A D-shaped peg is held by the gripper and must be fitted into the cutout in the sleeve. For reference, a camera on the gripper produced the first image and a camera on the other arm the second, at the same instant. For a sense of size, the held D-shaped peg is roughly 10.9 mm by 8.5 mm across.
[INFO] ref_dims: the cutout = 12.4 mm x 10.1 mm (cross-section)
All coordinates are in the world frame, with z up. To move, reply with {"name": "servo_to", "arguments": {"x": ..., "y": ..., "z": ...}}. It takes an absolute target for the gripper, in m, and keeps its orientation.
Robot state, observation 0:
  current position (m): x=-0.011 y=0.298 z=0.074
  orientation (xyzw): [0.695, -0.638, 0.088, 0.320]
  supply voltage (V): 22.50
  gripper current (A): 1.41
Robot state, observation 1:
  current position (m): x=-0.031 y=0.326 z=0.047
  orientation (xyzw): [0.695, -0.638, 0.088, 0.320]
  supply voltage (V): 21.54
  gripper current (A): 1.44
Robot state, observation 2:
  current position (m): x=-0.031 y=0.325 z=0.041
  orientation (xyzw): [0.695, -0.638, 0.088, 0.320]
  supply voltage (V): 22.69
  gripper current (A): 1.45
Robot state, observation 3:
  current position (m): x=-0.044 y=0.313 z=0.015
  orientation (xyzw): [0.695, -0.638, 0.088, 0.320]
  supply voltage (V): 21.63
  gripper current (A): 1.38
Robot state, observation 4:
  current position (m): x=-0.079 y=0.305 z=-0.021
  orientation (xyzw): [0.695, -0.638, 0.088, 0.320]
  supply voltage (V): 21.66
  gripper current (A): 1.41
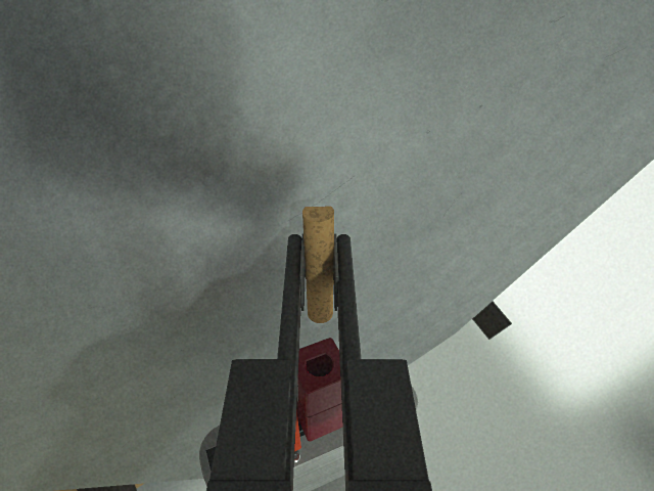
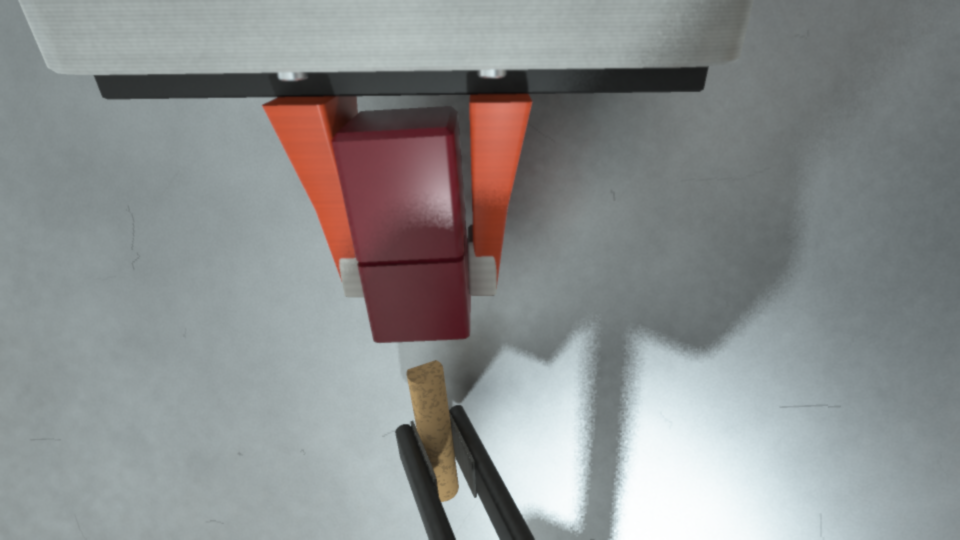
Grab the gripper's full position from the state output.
x=-0.079 y=0.305 z=-0.021
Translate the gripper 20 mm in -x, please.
{"name": "servo_to", "arguments": {"x": -0.099, "y": 0.305, "z": -0.021}}
